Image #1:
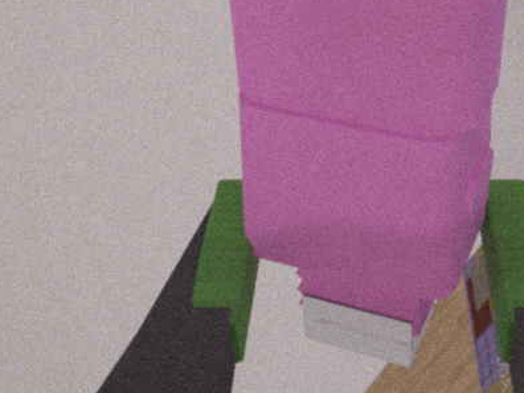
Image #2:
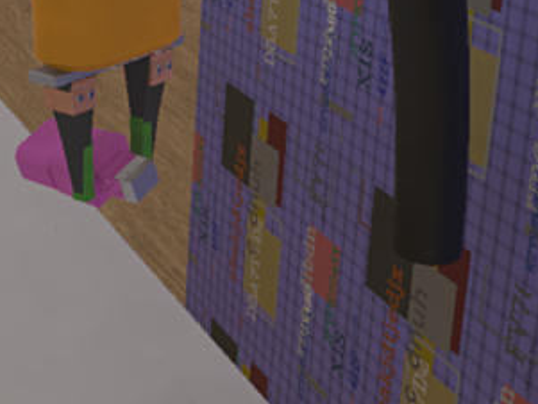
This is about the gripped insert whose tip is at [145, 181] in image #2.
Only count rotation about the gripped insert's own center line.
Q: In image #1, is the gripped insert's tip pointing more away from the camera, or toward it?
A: away

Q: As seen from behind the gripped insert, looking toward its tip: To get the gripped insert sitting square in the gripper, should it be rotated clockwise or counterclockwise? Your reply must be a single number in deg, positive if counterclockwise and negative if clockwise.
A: 20

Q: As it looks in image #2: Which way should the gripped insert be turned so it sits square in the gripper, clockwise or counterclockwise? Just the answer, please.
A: clockwise

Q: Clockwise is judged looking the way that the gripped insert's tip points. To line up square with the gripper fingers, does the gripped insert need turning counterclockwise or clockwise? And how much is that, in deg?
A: counterclockwise, 20°

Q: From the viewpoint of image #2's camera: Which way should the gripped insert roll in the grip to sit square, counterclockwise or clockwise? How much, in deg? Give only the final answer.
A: clockwise, 20°
